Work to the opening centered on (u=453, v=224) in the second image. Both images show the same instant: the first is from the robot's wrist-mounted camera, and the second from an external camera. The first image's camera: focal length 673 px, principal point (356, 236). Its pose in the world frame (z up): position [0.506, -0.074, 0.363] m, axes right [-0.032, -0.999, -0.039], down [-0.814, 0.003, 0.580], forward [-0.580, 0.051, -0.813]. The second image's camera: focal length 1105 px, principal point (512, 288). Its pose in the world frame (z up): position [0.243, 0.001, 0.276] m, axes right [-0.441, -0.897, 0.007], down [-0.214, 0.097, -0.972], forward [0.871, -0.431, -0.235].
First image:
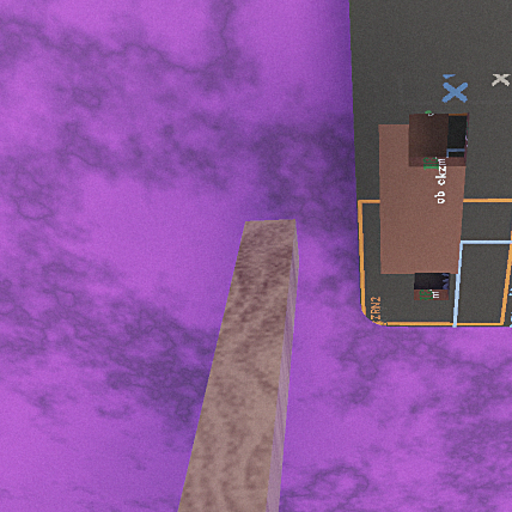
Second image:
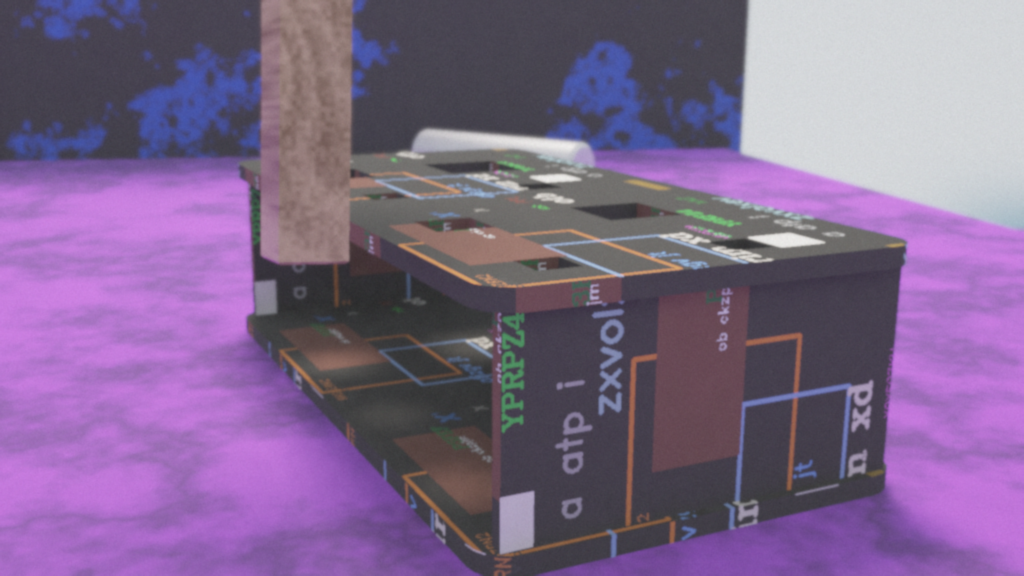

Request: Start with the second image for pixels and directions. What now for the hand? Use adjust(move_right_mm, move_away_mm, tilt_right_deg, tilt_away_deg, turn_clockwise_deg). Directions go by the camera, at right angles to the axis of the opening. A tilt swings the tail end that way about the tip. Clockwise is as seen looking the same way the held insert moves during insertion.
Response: adjust(26.6, 36.0, -2, -6, 0)
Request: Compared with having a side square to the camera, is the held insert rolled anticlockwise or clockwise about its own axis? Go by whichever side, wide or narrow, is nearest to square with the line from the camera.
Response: Anticlockwise
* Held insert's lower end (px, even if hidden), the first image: (273, 240)
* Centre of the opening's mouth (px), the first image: (438, 140)
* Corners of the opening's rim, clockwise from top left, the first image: (409, 113), (469, 113), (465, 166), (408, 166)
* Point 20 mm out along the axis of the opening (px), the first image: (444, 191)
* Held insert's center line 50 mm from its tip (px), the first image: (249, 393)
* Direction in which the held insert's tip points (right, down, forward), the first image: [-0.03, -0.51, 0.86]
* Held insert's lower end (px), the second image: (304, 260)
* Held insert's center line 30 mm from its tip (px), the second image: (305, 72)
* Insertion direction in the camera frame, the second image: [-0.01, 0.97, 0.23]
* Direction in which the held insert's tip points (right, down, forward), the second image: [-0.03, 0.99, 0.13]
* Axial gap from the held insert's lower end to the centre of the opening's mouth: 1.0 mm
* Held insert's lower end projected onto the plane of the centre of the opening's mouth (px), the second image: (304, 266)
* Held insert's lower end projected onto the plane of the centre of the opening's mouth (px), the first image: (273, 238)
